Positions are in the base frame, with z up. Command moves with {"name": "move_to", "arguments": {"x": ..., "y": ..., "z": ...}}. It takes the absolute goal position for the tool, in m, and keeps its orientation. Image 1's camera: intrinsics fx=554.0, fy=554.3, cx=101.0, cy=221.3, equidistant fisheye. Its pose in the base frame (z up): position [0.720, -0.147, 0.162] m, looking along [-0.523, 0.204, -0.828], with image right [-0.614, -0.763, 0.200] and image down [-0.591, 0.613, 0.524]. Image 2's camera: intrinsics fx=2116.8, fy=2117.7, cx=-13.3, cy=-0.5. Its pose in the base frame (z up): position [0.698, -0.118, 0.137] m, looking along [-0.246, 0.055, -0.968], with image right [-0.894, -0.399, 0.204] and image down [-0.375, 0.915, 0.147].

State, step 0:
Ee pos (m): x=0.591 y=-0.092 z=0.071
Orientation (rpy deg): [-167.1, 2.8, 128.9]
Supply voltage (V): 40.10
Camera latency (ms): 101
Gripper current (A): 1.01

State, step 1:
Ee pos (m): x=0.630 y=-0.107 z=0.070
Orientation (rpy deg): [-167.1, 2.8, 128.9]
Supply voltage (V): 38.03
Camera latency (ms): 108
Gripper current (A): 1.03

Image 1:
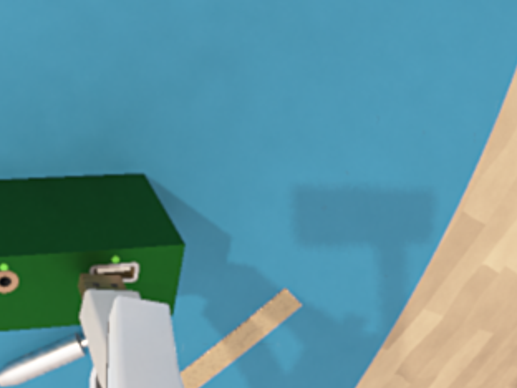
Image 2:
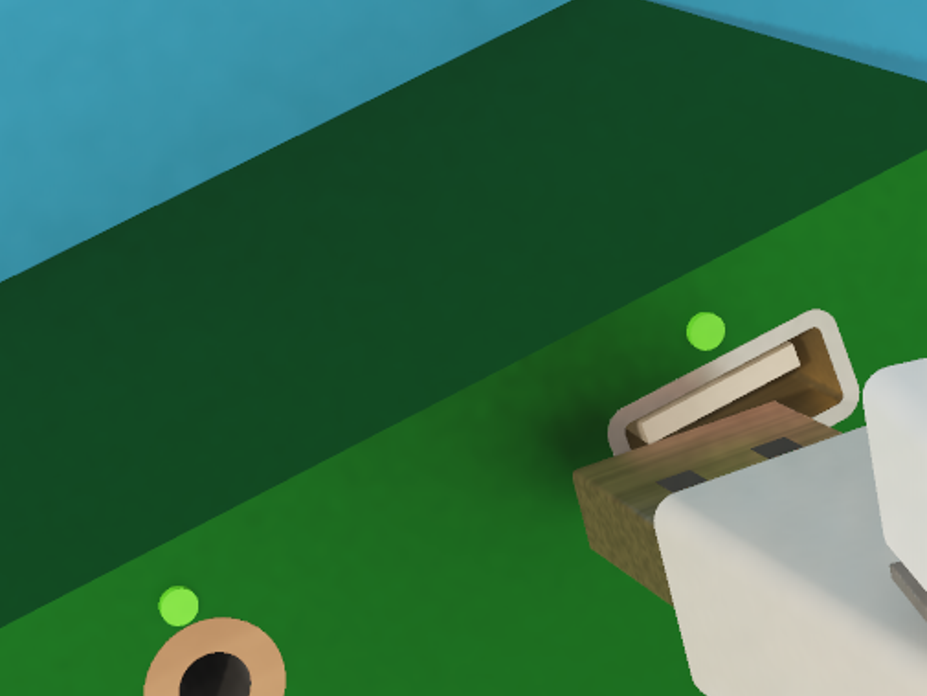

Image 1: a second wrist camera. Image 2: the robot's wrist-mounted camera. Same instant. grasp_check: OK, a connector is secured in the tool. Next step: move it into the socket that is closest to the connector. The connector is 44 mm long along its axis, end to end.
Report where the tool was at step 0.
x=0.591 y=-0.092 z=0.071

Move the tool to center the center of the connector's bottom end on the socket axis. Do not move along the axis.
{"name": "move_to", "arguments": {"x": 0.627, "y": -0.111, "z": 0.070}}

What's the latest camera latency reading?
108 ms
